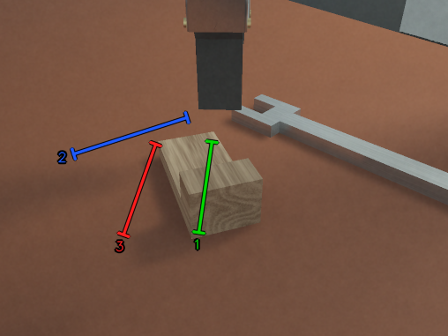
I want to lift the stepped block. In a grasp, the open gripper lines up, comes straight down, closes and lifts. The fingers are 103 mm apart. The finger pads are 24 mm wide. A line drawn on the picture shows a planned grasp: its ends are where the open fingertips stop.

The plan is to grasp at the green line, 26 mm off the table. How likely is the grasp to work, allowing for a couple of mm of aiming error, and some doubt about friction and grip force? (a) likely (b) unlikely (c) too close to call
a
